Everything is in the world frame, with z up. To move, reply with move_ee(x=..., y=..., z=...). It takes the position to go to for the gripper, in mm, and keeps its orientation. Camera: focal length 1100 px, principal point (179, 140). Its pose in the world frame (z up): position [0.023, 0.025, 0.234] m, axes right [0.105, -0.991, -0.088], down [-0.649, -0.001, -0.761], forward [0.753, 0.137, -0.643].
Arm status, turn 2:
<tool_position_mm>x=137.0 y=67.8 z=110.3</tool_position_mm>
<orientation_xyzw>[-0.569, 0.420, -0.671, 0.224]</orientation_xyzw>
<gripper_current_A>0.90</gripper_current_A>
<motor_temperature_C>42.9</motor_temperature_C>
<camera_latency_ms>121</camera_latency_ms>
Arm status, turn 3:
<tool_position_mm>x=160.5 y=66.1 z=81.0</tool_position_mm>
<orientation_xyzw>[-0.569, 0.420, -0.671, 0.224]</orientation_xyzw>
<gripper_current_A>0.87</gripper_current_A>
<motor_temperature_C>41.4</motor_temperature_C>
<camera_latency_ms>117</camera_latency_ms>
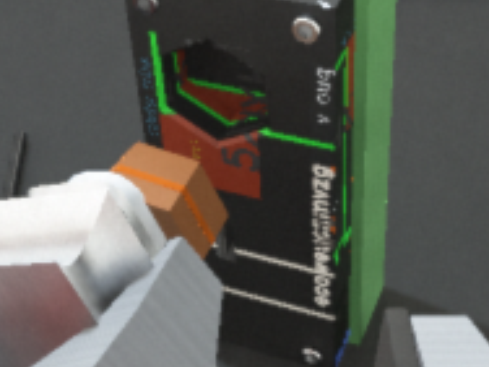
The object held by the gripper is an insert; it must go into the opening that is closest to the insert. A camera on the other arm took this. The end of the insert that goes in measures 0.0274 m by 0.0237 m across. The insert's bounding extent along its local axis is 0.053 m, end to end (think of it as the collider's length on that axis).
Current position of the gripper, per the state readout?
x=160.5 y=66.1 z=81.0

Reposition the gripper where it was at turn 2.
move_ee(x=137.0, y=67.8, z=110.3)
